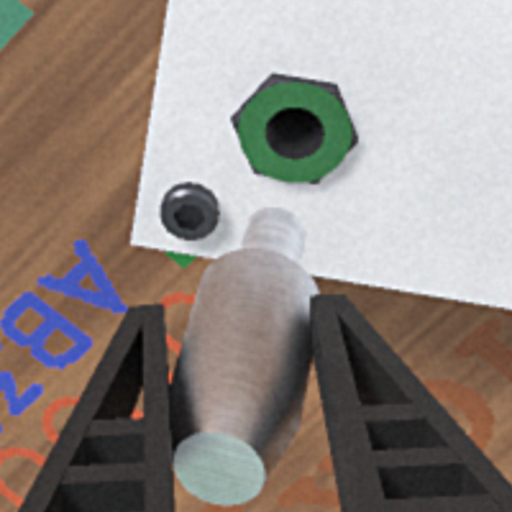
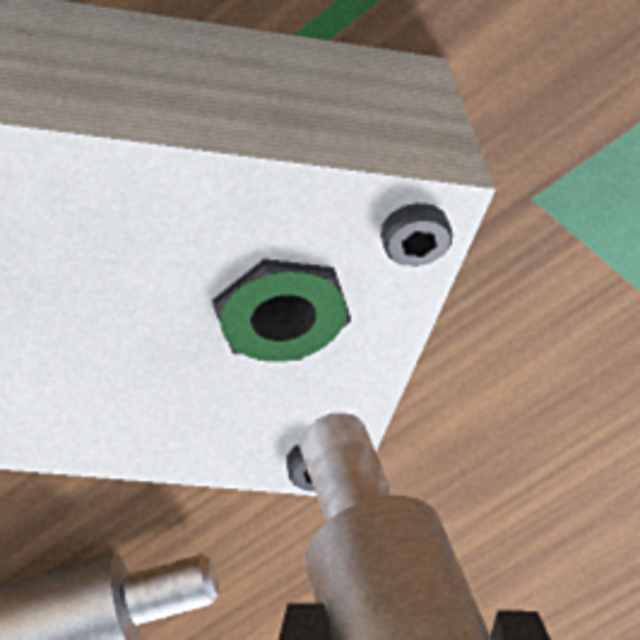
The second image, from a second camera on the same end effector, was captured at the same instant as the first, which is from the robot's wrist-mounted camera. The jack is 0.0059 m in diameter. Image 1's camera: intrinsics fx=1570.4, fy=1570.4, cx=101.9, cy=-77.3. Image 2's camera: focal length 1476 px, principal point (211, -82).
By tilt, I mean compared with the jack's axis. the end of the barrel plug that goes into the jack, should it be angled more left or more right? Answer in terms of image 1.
left
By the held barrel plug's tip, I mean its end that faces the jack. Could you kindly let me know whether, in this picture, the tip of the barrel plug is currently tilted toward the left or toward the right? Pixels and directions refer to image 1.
The tip is tilted toward the right.
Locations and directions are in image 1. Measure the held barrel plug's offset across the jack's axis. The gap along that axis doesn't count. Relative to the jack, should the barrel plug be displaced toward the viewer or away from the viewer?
Toward the viewer
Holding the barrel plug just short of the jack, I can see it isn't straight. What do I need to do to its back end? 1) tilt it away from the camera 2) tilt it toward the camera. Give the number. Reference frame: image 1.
2
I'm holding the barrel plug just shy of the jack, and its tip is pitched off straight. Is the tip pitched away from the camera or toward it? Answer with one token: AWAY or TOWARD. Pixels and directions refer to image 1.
TOWARD
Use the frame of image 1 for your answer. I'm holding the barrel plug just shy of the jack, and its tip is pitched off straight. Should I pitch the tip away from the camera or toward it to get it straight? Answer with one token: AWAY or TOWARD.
AWAY
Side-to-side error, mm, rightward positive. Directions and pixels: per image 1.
-1.7 mm
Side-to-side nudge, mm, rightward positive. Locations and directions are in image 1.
1.7 mm
